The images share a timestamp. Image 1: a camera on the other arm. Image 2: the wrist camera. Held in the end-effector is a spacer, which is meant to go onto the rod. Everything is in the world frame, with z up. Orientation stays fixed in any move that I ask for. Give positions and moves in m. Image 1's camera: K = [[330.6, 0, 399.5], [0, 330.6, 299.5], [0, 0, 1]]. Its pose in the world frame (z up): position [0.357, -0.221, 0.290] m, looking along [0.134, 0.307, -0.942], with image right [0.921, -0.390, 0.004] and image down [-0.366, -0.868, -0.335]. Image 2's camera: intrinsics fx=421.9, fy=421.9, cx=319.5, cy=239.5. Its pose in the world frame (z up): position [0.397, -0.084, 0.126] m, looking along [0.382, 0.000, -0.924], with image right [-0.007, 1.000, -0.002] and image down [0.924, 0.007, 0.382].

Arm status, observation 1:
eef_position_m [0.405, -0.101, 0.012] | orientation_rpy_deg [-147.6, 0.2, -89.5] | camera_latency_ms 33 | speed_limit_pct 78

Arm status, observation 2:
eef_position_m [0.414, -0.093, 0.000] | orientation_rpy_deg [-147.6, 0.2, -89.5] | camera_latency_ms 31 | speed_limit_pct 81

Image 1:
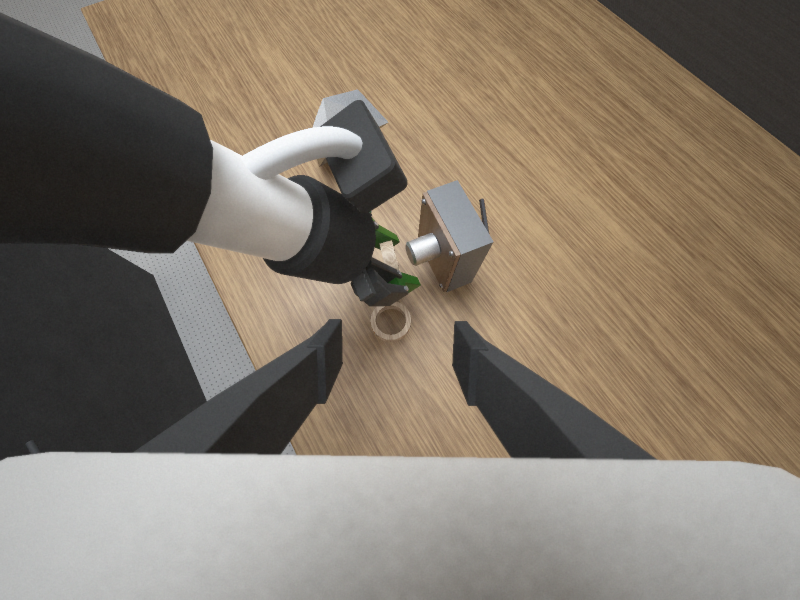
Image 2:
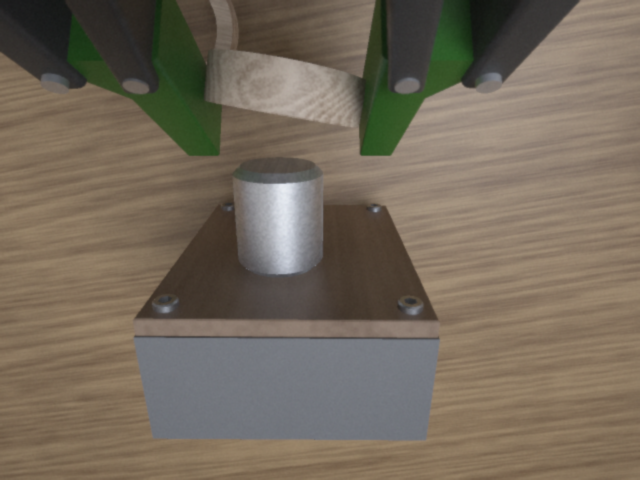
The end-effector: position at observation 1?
[0.405, -0.101, 0.012]
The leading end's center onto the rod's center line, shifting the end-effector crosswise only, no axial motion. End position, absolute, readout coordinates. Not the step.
[0.414, -0.094, 0.007]
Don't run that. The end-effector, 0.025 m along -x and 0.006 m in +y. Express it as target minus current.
[-0.025, 0.006, 0.000]
